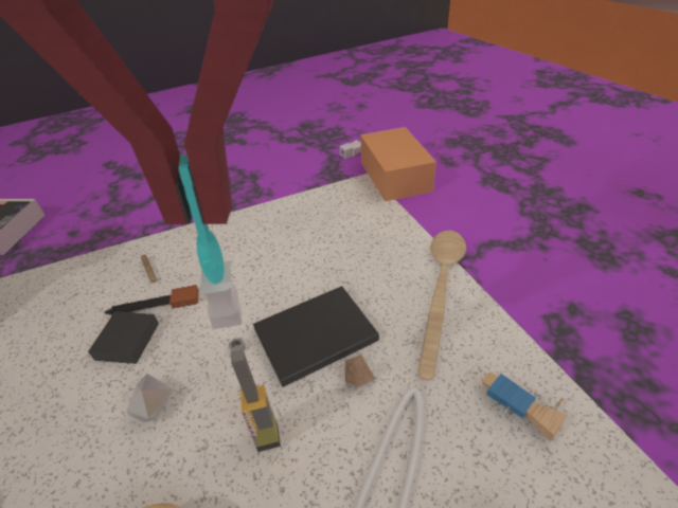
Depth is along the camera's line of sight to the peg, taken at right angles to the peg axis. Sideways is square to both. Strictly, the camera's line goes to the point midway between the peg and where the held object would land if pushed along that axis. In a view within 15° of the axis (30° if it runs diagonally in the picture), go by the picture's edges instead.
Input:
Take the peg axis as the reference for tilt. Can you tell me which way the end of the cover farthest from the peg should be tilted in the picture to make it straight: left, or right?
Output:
Left
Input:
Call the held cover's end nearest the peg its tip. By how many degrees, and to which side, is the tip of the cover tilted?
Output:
3° to the left
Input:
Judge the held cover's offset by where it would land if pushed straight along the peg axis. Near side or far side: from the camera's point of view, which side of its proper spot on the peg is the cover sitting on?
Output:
Far side
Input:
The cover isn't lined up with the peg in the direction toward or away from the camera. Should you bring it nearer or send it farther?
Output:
Nearer
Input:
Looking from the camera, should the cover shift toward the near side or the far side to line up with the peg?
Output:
Near side
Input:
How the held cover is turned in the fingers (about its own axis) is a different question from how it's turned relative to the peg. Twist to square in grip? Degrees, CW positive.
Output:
+12°
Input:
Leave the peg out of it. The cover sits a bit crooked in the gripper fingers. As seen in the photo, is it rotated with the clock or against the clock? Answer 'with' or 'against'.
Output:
against
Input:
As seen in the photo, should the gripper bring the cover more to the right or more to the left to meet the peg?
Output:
It should bring it more to the left.
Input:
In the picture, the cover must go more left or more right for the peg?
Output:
More left
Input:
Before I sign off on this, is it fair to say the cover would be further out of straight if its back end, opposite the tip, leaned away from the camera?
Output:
No
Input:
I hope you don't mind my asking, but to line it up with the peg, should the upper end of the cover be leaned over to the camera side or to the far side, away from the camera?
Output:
Far side
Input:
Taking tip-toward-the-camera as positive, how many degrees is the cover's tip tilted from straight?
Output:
-2 degrees
